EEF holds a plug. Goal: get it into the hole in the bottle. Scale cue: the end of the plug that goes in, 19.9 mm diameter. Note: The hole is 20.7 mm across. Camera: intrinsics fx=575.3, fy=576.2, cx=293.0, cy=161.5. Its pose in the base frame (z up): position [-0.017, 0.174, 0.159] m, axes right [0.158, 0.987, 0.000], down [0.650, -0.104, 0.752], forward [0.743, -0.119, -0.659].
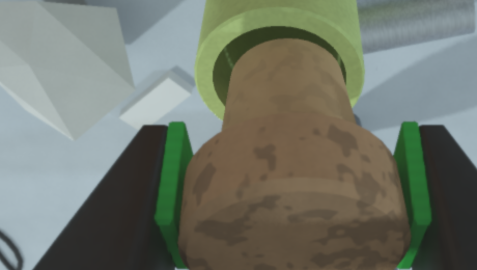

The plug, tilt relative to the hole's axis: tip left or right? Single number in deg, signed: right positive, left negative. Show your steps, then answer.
Tip at (286, 83)
30 mm back along its center line: (295, 252)
If it were straight, that would be at (284, 250)
The difference has a component of 10.6 px right
At about 8.34 px/mm, that's 10.6 / 8.34 = 1.3 mm
Its back end leans asin(1.3 / 30) = 2° that way, so its tip points left
So: -2
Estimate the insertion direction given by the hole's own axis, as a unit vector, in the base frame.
[0.00, 0.00, -1.00]
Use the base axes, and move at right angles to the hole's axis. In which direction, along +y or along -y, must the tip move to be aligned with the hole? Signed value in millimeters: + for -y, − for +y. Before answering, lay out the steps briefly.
Move right ≈ -1.1 mm, along [0.18, 0.98, 0.00]
Move farther from the camera ≈ 0.0 mm, along [0.98, -0.18, 0.00]
y: -1.1 × 0.98 + 0.0 × -0.18 = -1.1 mm
So: 1.1
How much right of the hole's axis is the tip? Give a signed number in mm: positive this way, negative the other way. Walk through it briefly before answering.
Tip at (286, 83), hole at (279, 81)
Gap along the axis ≈ 0.5 mm
Pushed straight in, it lands at (286, 81)
Its miss has a component of 7.0 px right
Scale that way ≈ 6.47 px/mm
Offset = 7.0 / 6.47 = 1.1 mm
So: 1.1
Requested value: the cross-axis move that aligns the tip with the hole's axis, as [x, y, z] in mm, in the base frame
[-0.2, -1.1, 0.0]
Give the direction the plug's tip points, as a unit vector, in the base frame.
[-0.02, -0.04, -1.00]
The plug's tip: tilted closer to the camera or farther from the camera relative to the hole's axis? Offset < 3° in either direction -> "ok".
ok
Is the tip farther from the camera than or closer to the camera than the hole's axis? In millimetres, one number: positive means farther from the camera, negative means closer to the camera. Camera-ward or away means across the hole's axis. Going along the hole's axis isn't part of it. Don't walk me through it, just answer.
0.0
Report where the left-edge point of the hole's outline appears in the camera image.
(212, 80)
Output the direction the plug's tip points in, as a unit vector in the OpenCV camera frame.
[-0.04, -0.76, 0.65]
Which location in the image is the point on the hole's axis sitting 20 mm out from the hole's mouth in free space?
(277, 182)
